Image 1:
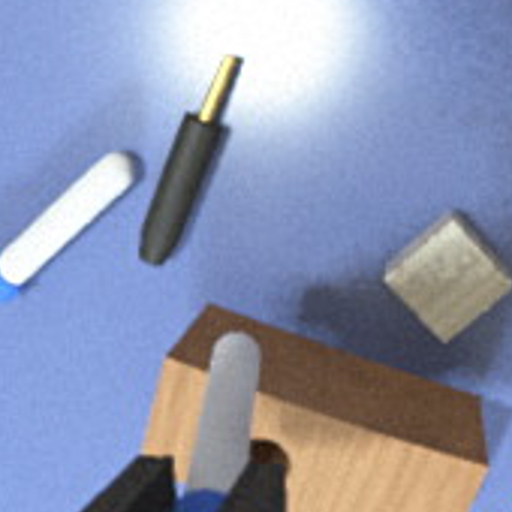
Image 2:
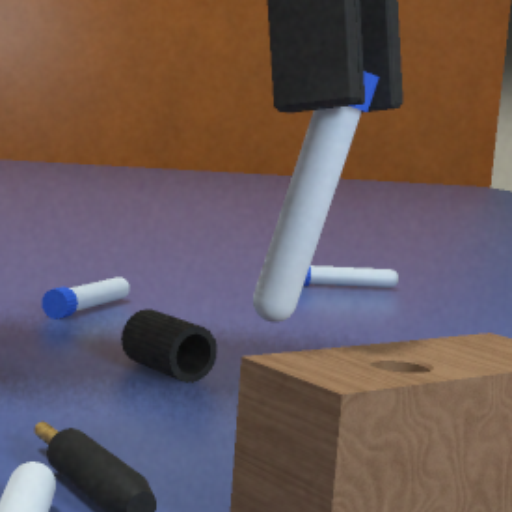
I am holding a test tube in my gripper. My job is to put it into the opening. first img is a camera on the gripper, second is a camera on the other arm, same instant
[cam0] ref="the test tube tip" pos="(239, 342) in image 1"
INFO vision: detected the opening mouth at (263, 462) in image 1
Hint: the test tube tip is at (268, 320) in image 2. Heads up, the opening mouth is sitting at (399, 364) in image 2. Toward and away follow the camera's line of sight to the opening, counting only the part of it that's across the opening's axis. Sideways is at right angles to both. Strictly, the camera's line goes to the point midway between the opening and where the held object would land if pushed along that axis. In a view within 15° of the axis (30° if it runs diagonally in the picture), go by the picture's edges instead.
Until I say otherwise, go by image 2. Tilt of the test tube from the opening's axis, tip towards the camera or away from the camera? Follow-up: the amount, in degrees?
0°

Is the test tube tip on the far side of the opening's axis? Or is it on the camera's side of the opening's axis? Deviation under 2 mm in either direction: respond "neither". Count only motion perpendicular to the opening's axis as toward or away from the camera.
far side

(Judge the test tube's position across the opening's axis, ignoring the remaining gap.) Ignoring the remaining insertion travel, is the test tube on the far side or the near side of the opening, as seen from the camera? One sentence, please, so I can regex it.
It is on the far side.

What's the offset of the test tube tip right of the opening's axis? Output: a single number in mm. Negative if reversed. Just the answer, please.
-29.2
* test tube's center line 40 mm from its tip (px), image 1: (217, 472)
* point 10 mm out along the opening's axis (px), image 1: (254, 485)
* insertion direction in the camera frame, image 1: [0.00, -0.16, 0.99]
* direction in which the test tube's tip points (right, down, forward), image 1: [-0.11, -0.37, 0.92]
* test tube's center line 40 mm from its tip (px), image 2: (325, 148)
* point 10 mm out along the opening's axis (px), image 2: (404, 317)
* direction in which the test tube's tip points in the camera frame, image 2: [-0.31, 0.93, 0.18]
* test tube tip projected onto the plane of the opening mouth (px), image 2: (266, 339)
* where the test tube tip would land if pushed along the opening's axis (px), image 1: (243, 335)
